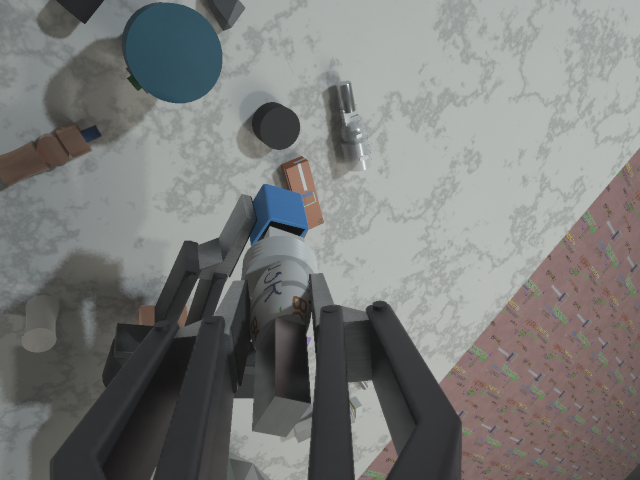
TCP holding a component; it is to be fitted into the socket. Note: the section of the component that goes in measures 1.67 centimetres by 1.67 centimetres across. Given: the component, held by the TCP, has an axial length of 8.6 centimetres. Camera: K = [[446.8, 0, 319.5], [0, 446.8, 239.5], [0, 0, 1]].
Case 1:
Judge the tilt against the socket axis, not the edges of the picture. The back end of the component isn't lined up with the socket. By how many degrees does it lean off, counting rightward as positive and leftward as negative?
-5°

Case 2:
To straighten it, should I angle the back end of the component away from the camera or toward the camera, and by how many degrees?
Away from the camera, 14 degrees

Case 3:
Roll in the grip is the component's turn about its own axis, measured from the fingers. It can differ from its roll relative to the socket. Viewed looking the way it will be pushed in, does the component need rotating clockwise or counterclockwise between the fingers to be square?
counterclockwise

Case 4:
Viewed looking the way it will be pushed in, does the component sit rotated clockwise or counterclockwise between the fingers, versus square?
clockwise

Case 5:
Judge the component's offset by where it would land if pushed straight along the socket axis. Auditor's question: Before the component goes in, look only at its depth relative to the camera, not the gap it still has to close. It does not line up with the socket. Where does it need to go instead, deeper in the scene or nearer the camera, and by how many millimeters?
Deeper in the scene, 13.7 mm
